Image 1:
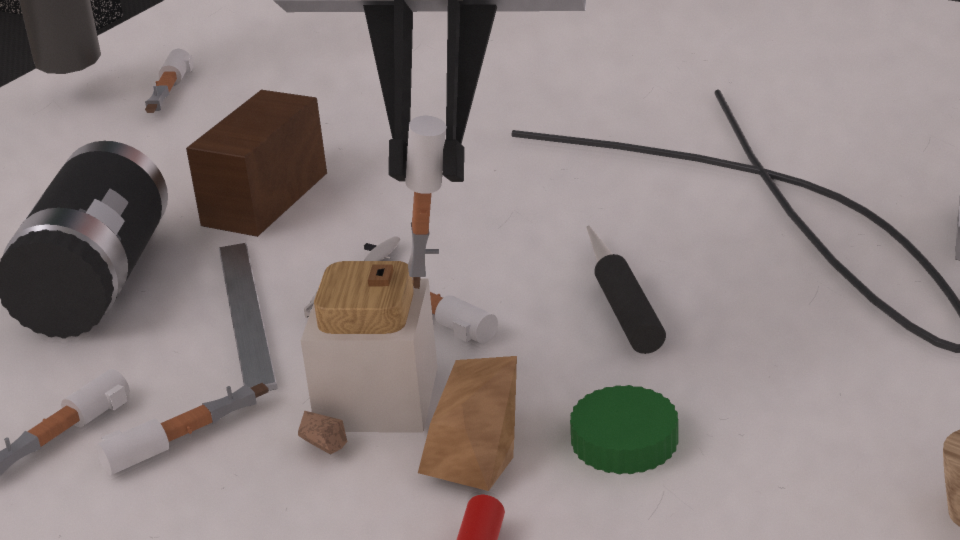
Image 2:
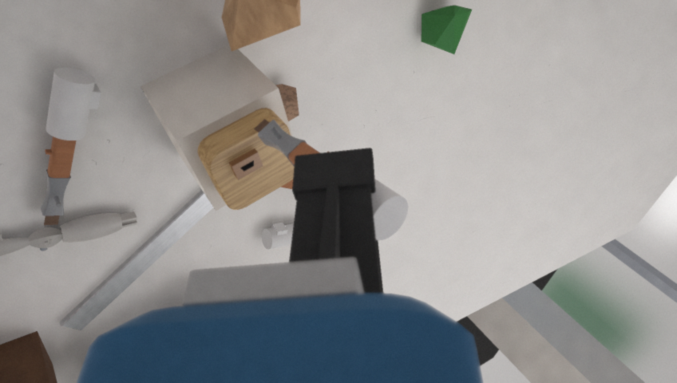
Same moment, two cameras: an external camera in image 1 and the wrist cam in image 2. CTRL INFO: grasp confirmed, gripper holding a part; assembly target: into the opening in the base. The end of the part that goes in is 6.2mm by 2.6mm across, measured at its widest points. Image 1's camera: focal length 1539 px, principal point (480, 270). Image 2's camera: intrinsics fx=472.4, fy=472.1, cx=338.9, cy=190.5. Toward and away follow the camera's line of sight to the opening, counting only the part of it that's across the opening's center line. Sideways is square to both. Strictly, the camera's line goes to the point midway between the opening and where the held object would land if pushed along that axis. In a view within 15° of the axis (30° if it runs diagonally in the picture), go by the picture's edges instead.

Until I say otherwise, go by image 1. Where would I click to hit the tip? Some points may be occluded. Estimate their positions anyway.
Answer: (415, 284)

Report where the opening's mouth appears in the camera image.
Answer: (380, 272)

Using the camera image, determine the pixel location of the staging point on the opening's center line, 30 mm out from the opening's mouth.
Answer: (373, 213)

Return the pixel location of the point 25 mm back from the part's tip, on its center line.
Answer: (419, 238)

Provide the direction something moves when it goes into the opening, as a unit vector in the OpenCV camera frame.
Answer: [0.07, 0.85, 0.52]

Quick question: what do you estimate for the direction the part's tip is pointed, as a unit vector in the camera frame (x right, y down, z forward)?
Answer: [-0.08, 0.79, 0.60]

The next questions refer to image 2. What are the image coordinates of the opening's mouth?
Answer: (247, 166)

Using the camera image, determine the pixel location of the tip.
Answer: (260, 125)

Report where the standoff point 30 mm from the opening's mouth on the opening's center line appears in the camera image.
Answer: (280, 208)

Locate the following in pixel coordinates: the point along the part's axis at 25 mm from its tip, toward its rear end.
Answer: (292, 148)

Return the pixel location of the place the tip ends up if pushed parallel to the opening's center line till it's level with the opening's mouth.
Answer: (259, 125)

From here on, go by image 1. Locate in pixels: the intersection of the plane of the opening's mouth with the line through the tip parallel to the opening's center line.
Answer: (416, 286)

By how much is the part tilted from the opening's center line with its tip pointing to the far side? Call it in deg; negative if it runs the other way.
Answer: 7

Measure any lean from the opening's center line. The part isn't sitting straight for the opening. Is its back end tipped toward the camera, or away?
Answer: Toward

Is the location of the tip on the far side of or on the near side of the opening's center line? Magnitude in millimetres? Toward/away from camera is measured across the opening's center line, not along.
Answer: near side, 14.8 mm

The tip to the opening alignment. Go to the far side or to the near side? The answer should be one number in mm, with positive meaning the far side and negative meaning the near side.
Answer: 14.8

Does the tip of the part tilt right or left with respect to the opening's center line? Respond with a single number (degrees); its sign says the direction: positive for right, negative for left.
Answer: -8

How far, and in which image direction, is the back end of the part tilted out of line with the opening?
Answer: 8° to the right

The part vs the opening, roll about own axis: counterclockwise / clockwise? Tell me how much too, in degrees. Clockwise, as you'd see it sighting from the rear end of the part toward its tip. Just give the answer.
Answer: counterclockwise, 13°

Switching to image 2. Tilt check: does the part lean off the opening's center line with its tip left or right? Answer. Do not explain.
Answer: left

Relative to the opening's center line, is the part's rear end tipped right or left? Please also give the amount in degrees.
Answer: right, 7°
